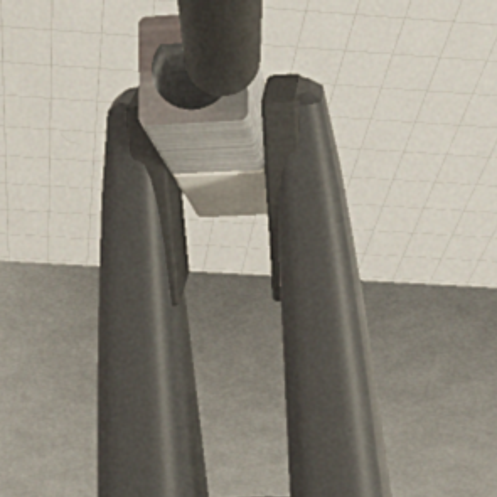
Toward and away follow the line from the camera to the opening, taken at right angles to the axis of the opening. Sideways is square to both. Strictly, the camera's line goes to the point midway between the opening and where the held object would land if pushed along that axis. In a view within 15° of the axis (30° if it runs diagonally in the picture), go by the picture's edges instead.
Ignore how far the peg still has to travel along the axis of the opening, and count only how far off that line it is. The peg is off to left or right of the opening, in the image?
Right

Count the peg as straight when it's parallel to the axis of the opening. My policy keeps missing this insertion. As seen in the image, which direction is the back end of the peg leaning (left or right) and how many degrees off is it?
Right, 5 degrees

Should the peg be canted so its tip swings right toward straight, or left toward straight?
Right

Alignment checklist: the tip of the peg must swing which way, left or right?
right

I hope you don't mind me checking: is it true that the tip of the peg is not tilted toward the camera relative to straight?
Yes

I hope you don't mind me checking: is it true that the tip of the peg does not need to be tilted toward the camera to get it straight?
No

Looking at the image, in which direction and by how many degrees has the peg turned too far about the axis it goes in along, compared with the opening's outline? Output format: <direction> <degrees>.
clockwise 15

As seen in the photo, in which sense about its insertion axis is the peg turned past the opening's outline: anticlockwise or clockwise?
clockwise

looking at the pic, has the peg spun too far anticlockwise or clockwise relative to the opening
clockwise
